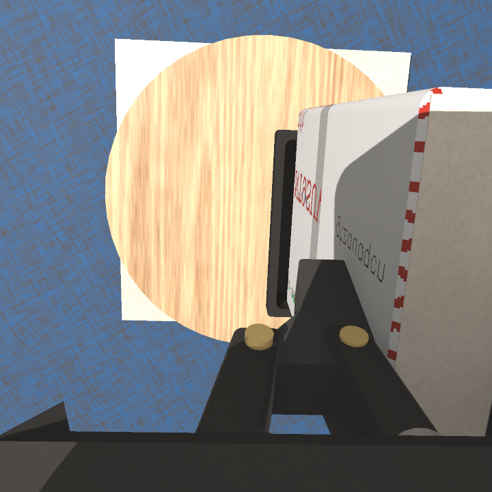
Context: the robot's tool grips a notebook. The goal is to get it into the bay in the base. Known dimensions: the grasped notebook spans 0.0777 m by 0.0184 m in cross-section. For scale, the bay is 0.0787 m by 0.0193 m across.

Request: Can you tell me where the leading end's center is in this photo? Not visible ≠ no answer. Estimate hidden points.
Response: (315, 212)
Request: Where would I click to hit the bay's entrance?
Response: (301, 228)
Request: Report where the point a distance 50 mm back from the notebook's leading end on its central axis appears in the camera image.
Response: (347, 245)
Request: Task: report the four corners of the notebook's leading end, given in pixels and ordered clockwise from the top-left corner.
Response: (301, 109), (344, 111), (327, 304), (288, 303)
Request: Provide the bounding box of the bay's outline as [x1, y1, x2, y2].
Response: [275, 139, 329, 310]
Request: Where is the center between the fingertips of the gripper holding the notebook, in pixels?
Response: (382, 283)
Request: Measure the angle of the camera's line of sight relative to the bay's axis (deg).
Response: 14 degrees
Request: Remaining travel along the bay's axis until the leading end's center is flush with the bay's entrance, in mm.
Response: Unclear when looking along the axis: about 9 to 31 mm. A look from the side would help.
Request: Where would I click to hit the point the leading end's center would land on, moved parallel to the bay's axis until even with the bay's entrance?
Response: (304, 202)
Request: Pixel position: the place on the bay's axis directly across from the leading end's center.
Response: (311, 242)
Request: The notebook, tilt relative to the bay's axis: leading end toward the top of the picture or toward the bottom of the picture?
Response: up
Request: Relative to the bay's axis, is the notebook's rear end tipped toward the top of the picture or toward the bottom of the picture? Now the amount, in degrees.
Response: down, 2 degrees
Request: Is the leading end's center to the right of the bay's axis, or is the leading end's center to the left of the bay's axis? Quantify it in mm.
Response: right, 0.9 mm
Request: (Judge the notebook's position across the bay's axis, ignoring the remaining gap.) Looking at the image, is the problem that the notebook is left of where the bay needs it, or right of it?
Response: It's right of it.
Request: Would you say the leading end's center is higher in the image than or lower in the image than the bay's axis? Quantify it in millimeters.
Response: higher, 11.9 mm
